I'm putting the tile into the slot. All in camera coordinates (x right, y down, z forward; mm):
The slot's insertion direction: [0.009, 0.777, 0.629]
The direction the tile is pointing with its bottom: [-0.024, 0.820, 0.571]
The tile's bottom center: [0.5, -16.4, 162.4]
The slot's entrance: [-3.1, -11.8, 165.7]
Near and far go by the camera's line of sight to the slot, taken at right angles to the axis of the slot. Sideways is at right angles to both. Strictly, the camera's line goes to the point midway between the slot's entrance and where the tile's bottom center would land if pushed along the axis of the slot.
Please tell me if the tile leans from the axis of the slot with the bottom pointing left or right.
Left
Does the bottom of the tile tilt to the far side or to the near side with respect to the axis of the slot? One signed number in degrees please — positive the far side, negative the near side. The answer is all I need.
-4
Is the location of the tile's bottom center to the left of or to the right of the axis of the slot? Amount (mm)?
3.7 mm right
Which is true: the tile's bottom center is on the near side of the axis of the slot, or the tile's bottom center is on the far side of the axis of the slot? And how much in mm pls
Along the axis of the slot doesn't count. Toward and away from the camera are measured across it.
0.2 mm to the far side
